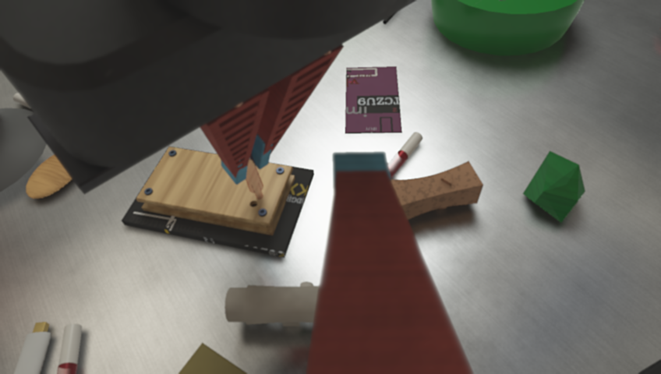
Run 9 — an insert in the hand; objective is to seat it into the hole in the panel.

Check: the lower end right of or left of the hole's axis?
Right

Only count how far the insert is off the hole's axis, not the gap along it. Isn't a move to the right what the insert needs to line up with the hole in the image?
No

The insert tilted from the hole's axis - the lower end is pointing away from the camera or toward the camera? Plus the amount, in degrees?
1° away

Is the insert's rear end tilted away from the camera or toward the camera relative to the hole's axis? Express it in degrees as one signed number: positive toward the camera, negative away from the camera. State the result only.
1

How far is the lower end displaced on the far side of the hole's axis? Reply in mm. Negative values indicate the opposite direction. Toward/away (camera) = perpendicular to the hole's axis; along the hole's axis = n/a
3

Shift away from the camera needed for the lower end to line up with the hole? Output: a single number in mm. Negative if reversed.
-3

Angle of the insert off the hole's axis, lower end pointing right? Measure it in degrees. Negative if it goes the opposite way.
2

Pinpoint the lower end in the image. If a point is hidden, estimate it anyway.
(259, 196)

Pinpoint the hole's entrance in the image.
(253, 203)

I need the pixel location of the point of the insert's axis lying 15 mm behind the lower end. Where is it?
(253, 180)

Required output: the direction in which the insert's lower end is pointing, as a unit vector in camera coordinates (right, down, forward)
[0.09, 0.59, 0.80]

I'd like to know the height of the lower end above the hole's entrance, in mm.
0

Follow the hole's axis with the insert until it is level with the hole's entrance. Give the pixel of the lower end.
(259, 196)

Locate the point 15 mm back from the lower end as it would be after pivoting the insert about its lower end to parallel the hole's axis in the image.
(254, 179)

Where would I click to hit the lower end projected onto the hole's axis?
(253, 203)
